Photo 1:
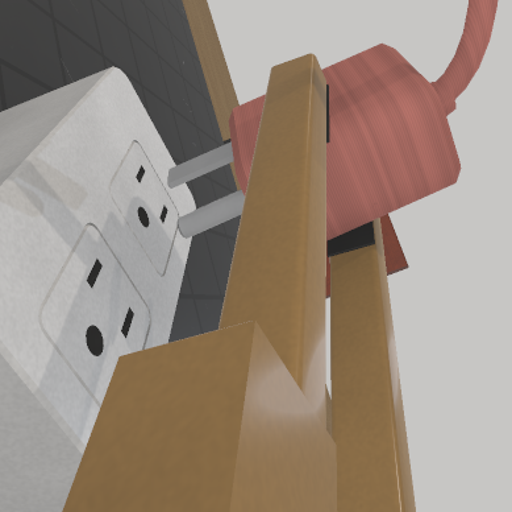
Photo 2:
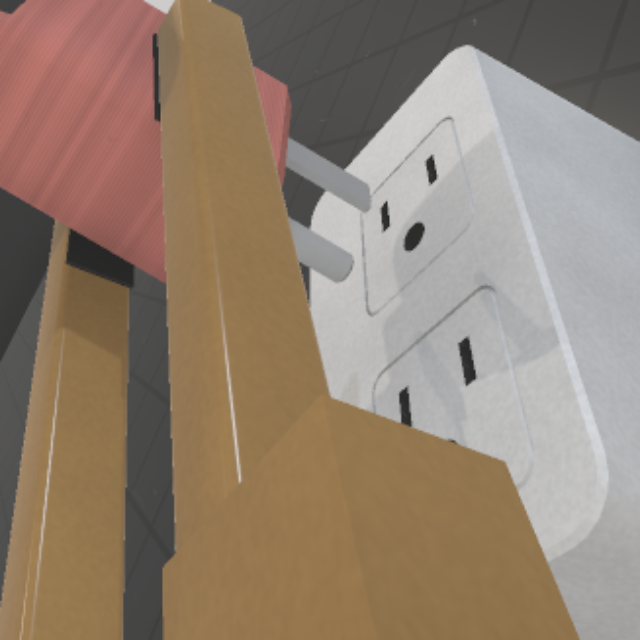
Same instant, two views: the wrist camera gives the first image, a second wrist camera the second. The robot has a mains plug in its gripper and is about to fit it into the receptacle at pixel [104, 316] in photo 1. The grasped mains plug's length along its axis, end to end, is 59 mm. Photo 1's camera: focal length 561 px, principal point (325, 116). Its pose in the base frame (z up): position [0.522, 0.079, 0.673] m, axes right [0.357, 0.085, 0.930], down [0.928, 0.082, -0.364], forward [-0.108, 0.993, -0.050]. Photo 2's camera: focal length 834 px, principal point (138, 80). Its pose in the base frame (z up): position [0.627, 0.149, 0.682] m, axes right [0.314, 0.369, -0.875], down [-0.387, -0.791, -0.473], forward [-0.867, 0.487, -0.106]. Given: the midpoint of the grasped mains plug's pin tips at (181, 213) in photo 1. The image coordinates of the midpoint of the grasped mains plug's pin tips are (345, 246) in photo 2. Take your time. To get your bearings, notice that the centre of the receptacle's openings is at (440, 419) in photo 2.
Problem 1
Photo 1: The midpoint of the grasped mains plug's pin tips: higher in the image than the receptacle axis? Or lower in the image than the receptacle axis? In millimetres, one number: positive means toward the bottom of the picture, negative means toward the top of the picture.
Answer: -13.7

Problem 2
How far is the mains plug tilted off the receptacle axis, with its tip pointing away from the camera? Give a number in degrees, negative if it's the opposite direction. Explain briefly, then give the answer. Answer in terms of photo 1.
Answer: If it were straight, the mains plug would be seen about 70° from end-on
It's seen about 75° from end-on
Its rear end leans 75 - 70 = 5° further from the camera, so its tip points nearer to the camera
So: -5

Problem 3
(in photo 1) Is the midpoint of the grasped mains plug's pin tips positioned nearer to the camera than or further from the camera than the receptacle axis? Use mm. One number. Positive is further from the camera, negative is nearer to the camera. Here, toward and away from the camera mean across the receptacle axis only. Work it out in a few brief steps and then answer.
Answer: Photo 1: tip at (181, 213), receptacle at (104, 316)
Photo 2: tip at (345, 246), receptacle at (440, 419)
Let g be the gap along the axis, d the offset away from photo 1's camera, and s the offset downward in photo 1
s ≈ -13.7 mm
In photo 1 it looks 20.5 mm out along the axis: 0.88 g + 0.48 d + 0.03 s = 20.5
In photo 2 it looks -16.4 mm across the axis (down is positive): -0.96 d - 0.3 s = -16.4
Solving: g = 12.1 mm, d = 21.4 mm
So: 21.4

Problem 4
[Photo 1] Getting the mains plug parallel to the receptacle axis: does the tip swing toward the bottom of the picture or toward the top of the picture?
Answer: up

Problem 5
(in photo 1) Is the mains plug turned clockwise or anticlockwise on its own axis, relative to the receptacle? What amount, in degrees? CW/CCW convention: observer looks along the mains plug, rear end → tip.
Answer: anticlockwise, 6°
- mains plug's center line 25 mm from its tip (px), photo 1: (284, 167)
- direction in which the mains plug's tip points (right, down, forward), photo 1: [-0.92, 0.40, -0.03]
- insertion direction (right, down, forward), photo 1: [-0.93, 0.36, 0.05]
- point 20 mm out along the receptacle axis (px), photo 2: (305, 350)
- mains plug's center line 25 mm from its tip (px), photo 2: (204, 163)
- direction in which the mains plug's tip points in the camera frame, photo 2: [0.86, 0.51, 0.03]
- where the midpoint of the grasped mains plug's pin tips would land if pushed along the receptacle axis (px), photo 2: (412, 282)
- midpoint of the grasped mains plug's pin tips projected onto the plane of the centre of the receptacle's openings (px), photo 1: (131, 232)

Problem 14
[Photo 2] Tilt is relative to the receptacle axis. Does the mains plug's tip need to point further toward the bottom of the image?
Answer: No

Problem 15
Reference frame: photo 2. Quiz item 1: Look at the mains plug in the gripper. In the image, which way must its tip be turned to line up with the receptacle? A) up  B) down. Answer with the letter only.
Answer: A
